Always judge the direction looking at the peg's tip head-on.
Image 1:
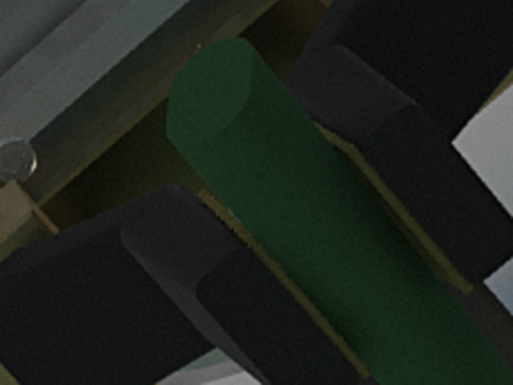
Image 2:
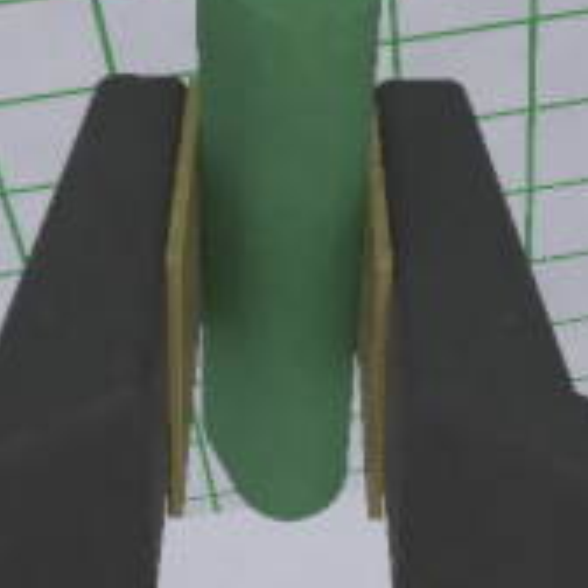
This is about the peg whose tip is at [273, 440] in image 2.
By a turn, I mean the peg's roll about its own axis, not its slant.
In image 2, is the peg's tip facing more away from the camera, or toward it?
Away

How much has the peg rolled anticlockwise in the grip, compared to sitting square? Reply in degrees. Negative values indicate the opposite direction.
-30

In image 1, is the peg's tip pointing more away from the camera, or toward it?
Toward
